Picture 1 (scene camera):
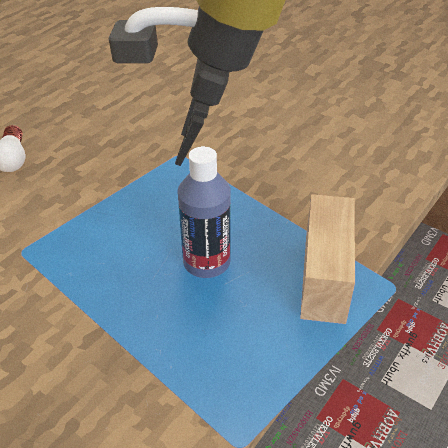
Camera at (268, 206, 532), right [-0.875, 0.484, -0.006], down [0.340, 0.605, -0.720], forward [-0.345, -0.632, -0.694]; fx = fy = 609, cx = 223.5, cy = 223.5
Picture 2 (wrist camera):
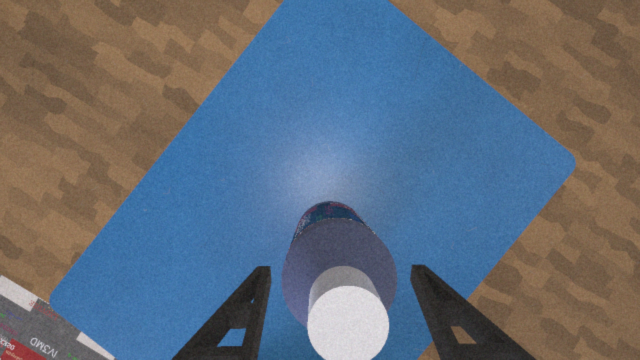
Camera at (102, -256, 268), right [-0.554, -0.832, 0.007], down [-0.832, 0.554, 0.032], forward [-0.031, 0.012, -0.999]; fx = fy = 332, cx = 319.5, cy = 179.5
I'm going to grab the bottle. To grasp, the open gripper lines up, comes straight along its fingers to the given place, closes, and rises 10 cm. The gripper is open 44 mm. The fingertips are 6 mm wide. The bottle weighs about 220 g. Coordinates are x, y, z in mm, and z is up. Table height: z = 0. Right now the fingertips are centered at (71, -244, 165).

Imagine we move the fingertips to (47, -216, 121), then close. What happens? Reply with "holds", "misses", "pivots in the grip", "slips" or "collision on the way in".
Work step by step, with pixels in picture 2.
Open fingertips: (263, 319) and (361, 318)
Their height above the table: 121 mm
Way in: a finger hits the bottle at (363, 324).
Answer: collision on the way in
